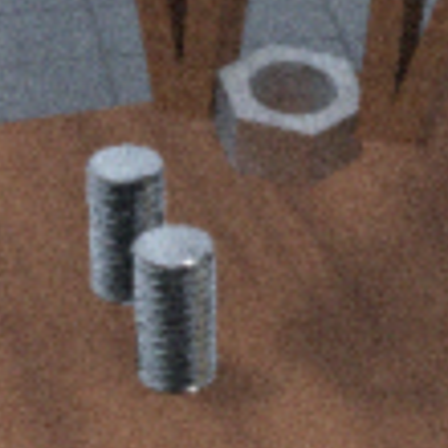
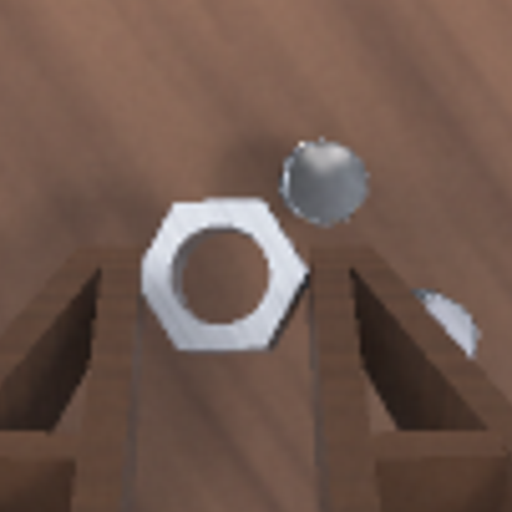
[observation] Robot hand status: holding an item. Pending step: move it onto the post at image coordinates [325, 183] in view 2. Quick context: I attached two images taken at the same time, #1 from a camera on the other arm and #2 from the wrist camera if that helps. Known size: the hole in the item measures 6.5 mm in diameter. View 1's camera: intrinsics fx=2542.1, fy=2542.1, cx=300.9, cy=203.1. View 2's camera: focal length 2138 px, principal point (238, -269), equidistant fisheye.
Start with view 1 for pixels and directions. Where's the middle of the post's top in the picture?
(173, 243)

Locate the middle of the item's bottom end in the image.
(286, 144)

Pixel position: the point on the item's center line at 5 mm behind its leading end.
(292, 89)

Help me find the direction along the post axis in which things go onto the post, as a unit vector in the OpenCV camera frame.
[0.00, 0.88, 0.48]

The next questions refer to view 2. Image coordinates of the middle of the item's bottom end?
(230, 281)

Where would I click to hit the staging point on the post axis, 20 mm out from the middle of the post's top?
(341, 185)

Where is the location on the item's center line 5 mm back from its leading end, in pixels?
(220, 275)

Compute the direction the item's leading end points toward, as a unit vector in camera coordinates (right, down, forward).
[0.13, 0.34, 0.93]

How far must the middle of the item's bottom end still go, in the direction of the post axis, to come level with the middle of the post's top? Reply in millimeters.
5.8 mm

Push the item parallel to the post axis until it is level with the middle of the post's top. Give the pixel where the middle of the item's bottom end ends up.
(229, 277)

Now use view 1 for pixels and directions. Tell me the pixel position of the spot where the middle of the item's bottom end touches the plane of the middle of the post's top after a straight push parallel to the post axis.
(286, 214)

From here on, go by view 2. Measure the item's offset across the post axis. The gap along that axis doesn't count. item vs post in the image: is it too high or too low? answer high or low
low

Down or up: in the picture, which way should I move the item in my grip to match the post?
up

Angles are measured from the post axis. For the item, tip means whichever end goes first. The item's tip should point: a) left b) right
a

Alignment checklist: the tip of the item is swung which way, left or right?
right

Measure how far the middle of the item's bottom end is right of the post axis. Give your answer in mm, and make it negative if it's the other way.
-6.6

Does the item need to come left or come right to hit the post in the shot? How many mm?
Right, 6.6 mm

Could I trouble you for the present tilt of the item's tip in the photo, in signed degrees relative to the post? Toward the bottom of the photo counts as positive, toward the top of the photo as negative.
+8°

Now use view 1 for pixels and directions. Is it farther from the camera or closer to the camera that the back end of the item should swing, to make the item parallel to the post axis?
farther
